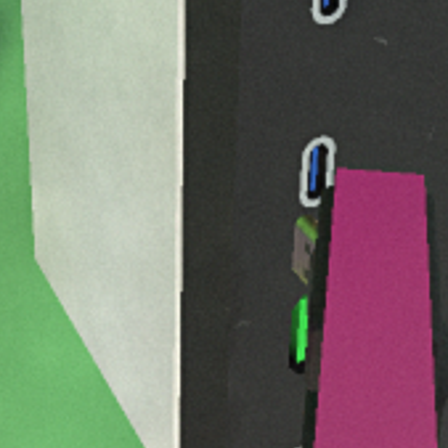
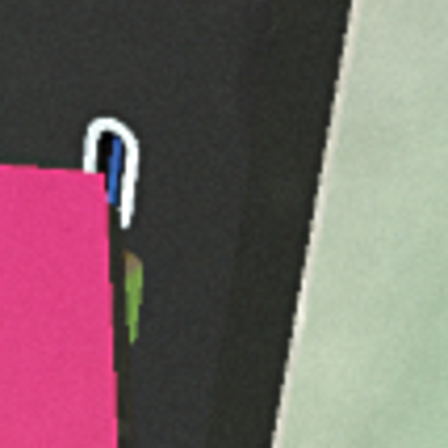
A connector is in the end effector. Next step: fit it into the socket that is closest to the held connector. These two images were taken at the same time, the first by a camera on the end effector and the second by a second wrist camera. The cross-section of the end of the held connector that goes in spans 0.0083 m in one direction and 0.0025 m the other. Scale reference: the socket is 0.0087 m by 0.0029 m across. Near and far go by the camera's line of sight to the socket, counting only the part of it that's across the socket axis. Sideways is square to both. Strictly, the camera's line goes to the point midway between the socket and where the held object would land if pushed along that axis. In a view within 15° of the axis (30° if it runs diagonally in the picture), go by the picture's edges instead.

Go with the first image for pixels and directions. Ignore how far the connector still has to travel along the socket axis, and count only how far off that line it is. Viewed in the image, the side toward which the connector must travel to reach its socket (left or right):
Right
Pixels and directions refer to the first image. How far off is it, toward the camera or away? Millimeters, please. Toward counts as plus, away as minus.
+6.0 mm
